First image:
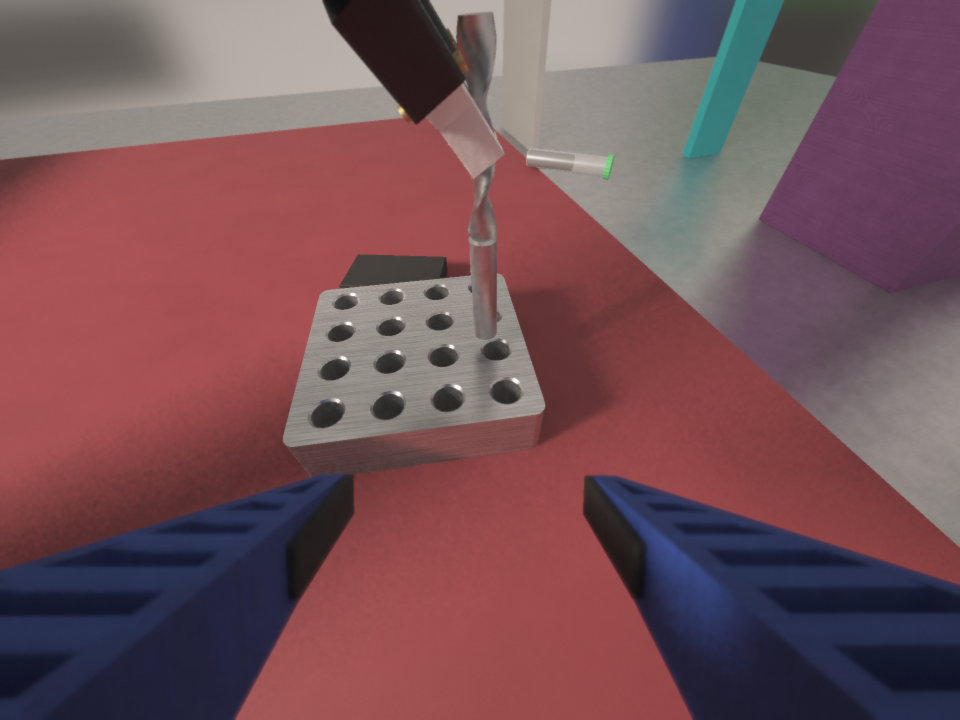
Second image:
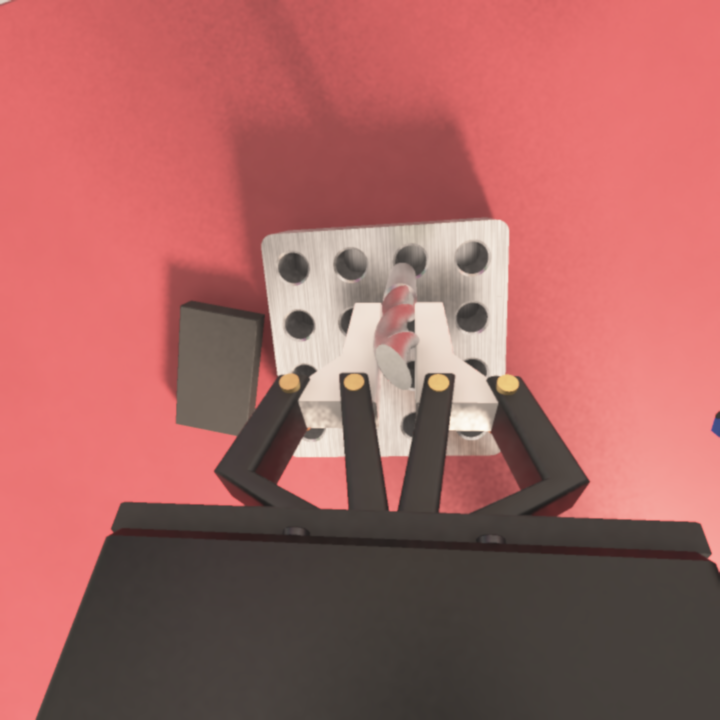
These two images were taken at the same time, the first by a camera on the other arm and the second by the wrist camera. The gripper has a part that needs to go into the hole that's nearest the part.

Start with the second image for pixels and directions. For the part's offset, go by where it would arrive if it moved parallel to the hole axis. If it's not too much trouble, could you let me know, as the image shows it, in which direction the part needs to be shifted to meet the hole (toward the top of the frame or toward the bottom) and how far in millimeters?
Toward the top of the frame, 5.1 mm
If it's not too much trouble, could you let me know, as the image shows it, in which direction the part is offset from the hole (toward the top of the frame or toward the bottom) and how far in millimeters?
Toward the bottom of the frame, 5.1 mm
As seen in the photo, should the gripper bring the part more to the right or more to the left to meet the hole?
It should bring it more to the right.
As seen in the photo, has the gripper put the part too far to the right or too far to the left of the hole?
It has put it too far to the left.
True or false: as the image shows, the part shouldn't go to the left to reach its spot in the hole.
True
